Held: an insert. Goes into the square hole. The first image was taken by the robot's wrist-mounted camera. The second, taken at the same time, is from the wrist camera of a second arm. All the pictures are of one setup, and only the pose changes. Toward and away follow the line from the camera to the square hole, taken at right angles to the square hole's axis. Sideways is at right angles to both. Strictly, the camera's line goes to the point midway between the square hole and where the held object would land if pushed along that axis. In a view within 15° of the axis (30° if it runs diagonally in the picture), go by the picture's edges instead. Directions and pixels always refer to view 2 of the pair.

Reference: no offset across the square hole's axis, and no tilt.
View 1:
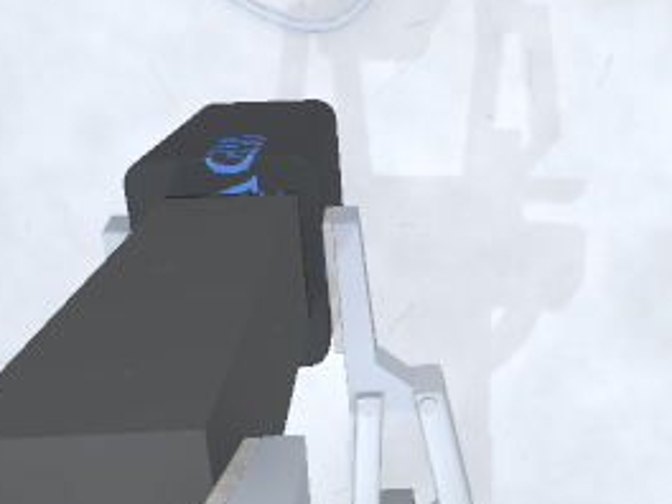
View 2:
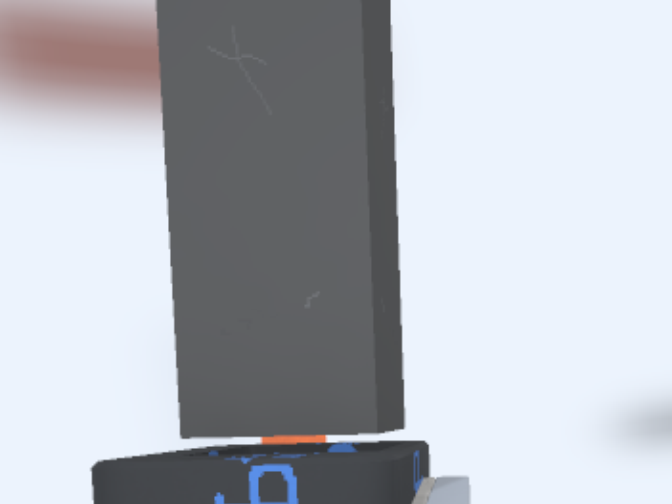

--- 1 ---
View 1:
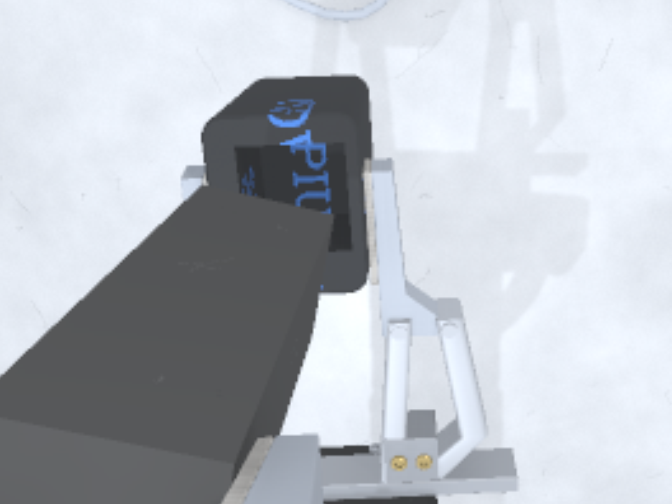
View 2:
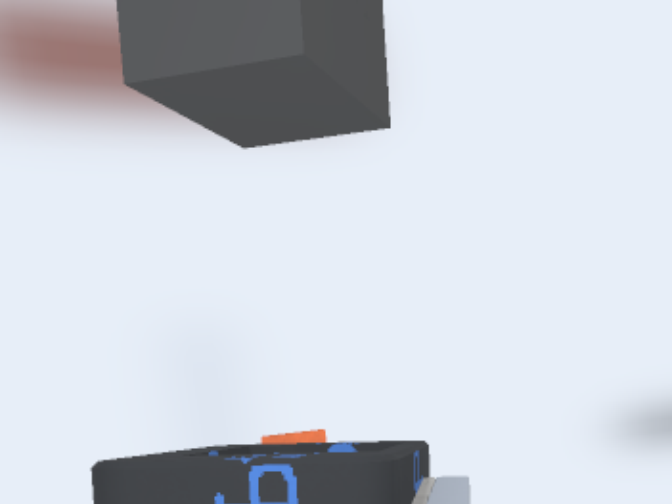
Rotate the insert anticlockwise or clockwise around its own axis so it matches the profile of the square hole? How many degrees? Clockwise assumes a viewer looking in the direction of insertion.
Anticlockwise, 15°
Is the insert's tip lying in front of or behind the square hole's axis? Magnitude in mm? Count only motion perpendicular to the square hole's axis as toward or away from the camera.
In front, 1.1 mm
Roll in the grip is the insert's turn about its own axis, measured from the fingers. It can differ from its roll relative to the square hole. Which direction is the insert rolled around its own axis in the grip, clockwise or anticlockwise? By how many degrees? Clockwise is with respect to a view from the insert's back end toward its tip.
Clockwise, 15°
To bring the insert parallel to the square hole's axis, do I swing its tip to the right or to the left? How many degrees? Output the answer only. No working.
Left, 2°
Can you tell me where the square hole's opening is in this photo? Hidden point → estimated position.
[306, 448]
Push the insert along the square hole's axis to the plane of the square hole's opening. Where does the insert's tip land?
[285, 449]

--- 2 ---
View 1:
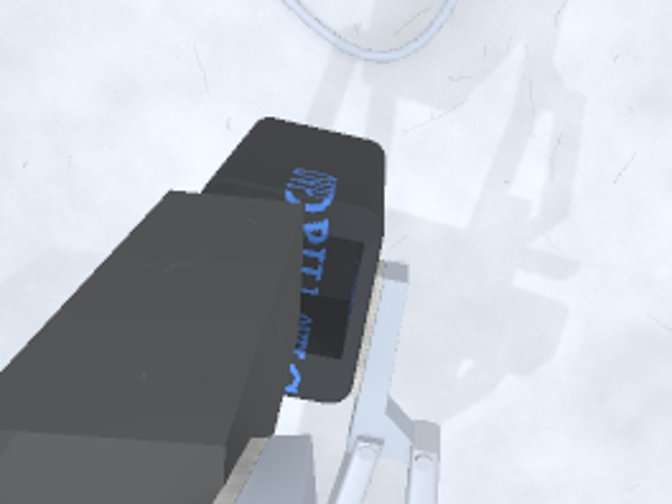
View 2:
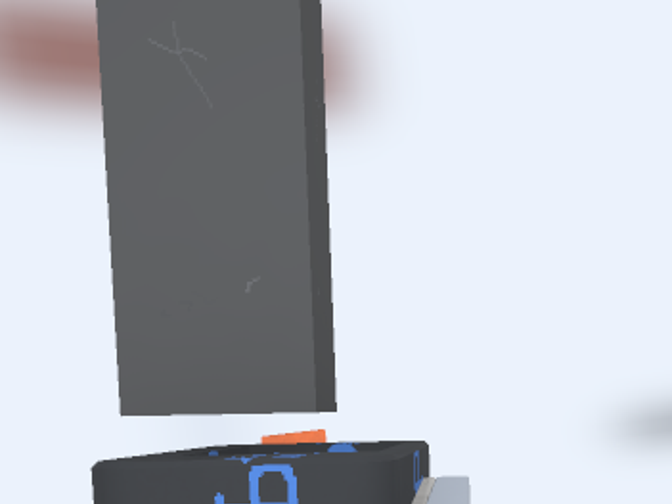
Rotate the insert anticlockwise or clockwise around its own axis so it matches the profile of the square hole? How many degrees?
Clockwise, 7°
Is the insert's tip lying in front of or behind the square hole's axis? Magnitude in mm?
Behind, 9.2 mm
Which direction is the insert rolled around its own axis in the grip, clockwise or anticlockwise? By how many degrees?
Clockwise, 8°
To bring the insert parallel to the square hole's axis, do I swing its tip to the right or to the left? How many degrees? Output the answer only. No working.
0°
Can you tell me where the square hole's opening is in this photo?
[306, 448]
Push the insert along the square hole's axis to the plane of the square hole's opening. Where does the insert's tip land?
[243, 448]

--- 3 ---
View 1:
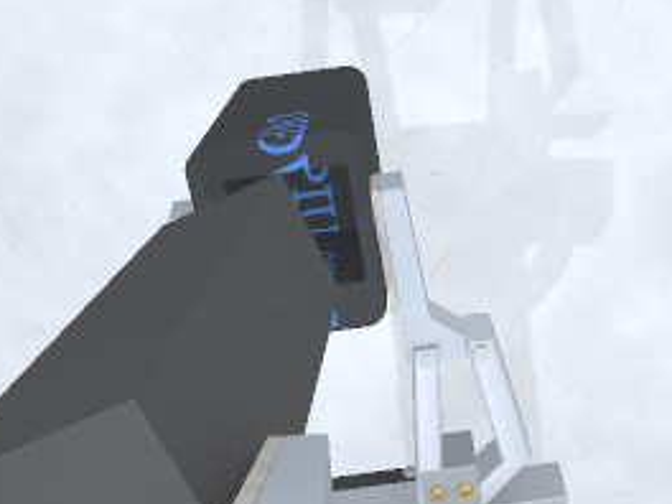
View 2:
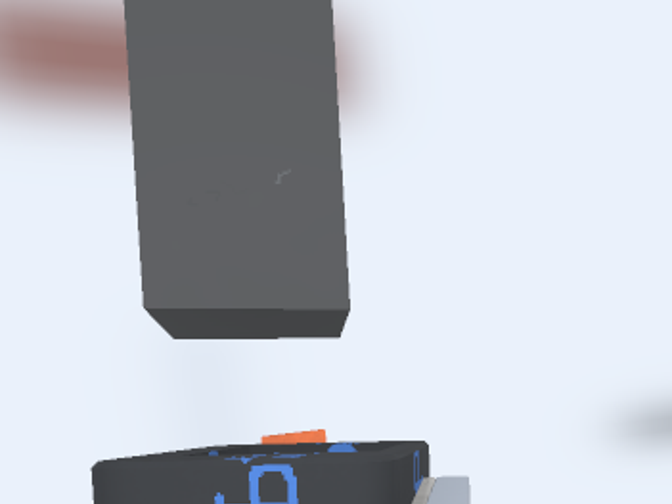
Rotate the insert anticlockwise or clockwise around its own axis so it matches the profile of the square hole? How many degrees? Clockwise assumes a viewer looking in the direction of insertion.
Clockwise, 16°
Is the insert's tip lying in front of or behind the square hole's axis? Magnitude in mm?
Behind, 3.8 mm
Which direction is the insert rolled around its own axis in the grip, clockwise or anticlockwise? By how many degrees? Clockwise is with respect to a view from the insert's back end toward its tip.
Anticlockwise, 22°
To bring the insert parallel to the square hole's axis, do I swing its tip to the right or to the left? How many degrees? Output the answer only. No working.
Left, 1°
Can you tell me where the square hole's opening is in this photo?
[306, 448]
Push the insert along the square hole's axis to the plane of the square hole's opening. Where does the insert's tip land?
[261, 448]
